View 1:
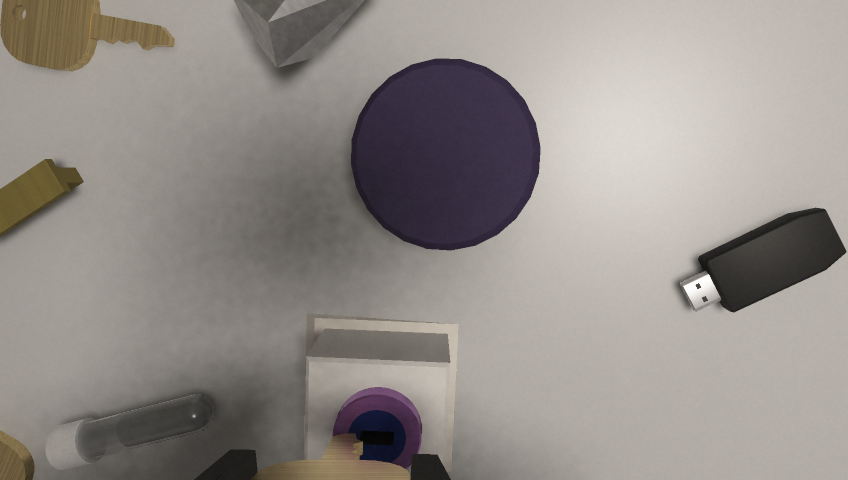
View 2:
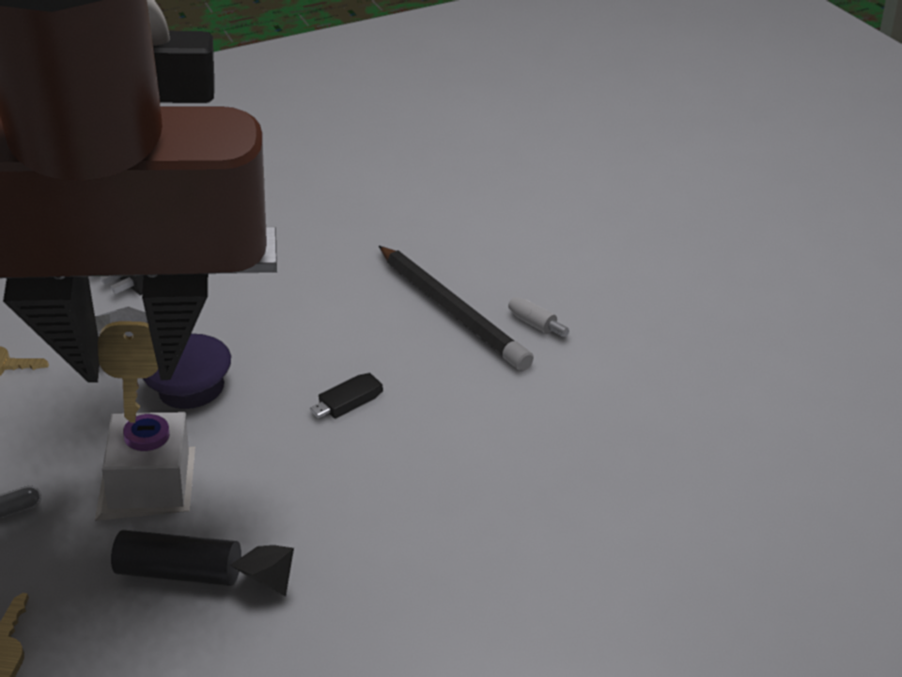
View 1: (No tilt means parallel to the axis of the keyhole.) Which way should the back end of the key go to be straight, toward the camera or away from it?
Away from the camera, by 11.8°.

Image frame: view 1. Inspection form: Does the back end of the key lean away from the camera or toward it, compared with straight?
The back end leans 11.8° toward the camera.

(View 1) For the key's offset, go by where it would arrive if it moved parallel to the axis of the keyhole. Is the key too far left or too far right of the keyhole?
left
